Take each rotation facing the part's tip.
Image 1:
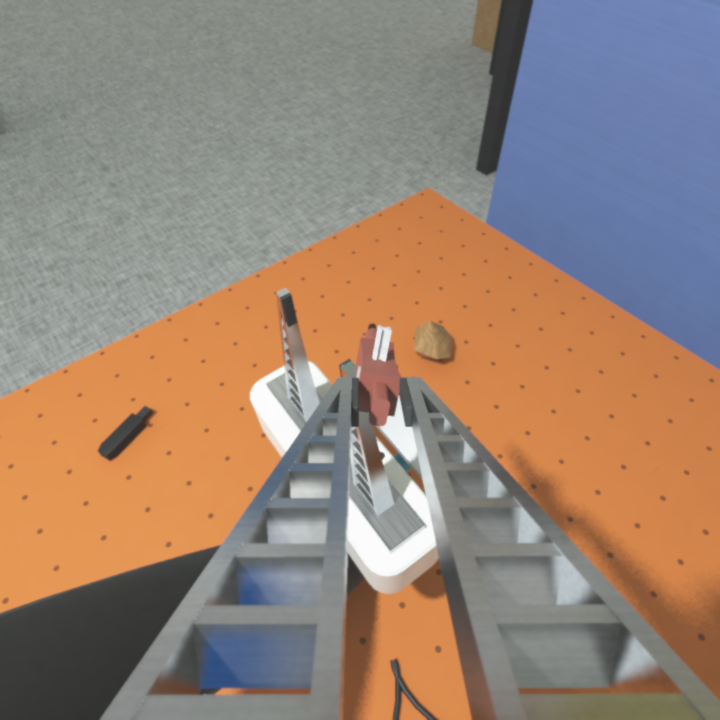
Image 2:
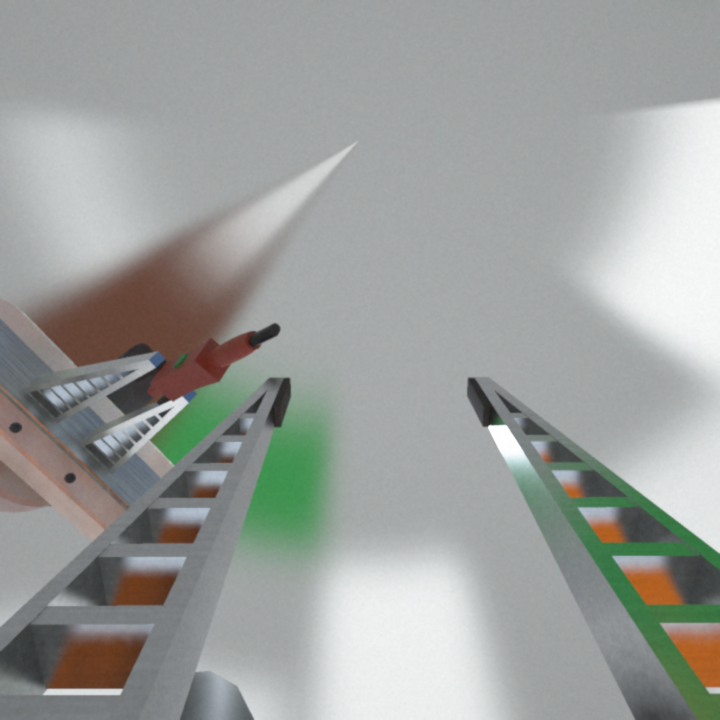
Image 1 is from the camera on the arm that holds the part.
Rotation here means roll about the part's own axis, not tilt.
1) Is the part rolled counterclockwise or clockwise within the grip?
counterclockwise
